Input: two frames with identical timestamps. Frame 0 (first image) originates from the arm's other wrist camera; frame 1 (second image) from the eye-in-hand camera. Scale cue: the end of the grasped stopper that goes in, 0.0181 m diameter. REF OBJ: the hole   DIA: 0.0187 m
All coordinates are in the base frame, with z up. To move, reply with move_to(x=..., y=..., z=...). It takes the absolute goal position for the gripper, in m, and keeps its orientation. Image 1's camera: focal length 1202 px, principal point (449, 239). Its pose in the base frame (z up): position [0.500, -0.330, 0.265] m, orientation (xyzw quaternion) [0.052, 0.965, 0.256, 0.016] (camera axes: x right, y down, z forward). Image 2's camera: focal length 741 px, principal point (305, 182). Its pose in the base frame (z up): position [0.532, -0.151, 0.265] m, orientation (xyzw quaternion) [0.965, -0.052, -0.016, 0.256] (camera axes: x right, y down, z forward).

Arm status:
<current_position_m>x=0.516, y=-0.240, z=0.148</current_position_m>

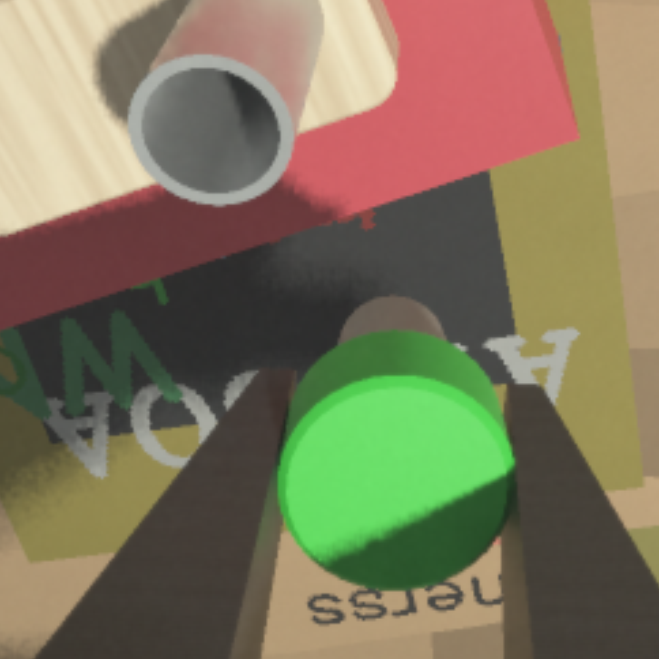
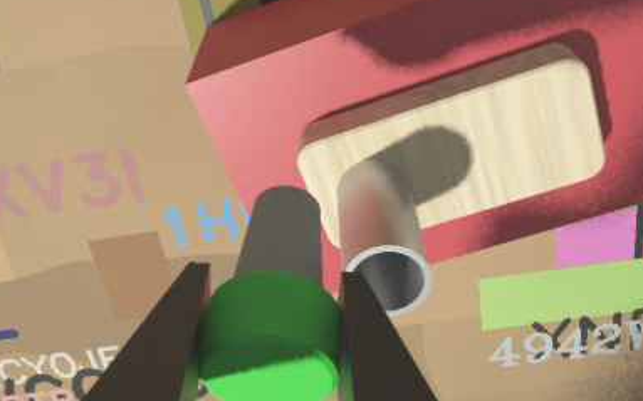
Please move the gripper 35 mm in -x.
move_to(x=0.481, y=-0.240, z=0.148)
